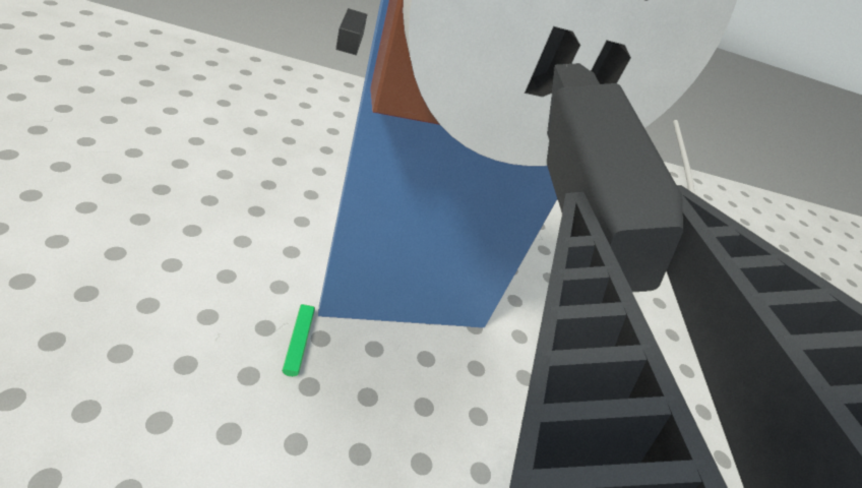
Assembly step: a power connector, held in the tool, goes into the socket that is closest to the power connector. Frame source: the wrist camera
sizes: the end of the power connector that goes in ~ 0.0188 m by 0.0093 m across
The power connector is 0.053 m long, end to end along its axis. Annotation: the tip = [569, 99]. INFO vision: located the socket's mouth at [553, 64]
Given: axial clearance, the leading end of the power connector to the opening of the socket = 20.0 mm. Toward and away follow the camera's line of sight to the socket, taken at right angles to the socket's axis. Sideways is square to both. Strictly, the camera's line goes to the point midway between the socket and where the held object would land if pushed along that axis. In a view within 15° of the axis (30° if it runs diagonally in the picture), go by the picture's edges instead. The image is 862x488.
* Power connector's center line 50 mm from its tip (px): [632, 251]
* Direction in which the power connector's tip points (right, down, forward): [-0.03, -0.73, 0.68]
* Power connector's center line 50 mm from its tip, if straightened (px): [662, 242]
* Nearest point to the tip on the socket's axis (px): [578, 101]
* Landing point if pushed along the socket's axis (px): [546, 62]
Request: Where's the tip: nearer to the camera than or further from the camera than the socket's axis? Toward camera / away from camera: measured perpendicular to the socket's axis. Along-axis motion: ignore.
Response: Nearer
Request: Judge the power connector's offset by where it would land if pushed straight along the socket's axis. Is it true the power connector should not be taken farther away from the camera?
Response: No
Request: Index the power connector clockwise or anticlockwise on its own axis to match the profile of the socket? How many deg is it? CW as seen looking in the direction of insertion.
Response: Clockwise, 20 deg
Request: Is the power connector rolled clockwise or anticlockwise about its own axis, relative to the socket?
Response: Anticlockwise
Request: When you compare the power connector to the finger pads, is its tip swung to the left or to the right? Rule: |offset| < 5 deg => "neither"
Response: neither
